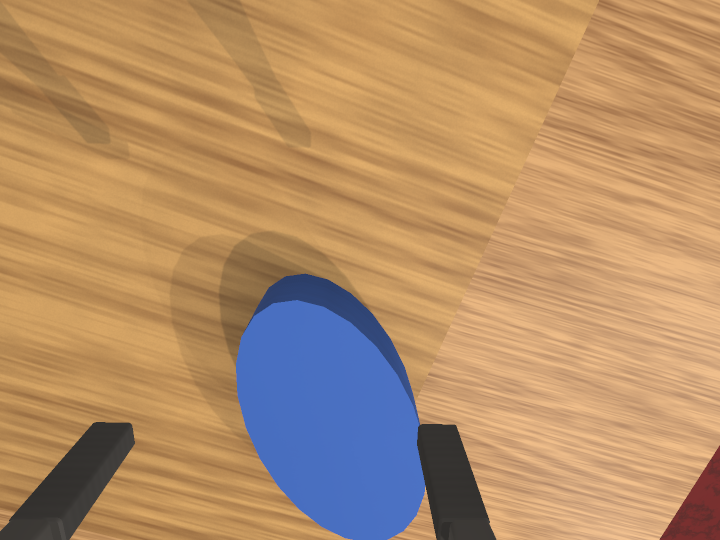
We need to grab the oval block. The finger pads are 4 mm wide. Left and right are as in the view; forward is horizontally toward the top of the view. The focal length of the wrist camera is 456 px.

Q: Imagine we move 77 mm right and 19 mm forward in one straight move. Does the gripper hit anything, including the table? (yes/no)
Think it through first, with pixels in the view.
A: Path of the gripper's tip: [276, 433] to [588, 365]
Height above the table: 111 mm to 111 mm
Nothing is in the way.
Answer: no
